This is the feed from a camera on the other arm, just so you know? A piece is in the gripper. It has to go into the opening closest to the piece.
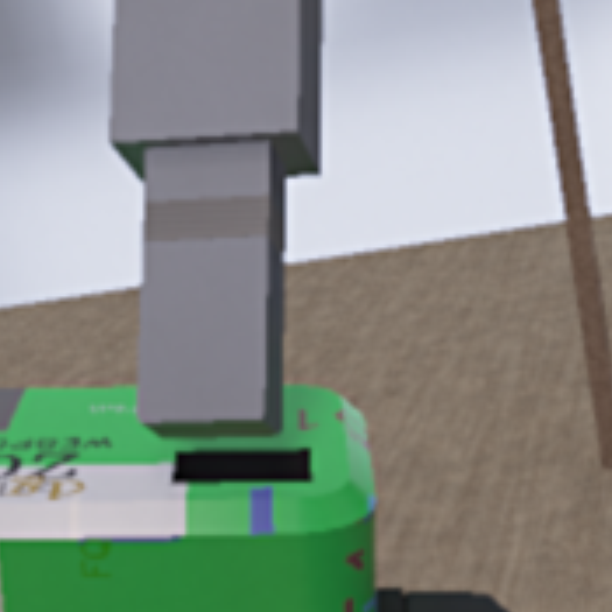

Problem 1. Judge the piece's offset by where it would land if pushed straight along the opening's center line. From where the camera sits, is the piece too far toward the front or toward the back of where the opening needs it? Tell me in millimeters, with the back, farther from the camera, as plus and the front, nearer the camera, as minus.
-4.8 mm
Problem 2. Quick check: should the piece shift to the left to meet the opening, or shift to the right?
It should shift to the right.
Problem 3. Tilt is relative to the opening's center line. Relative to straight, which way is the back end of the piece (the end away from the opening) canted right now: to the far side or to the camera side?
Far side
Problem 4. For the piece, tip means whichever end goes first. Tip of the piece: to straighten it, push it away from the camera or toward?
Away
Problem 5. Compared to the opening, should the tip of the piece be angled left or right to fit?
Right.
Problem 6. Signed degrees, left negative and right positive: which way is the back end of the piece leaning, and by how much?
+3°
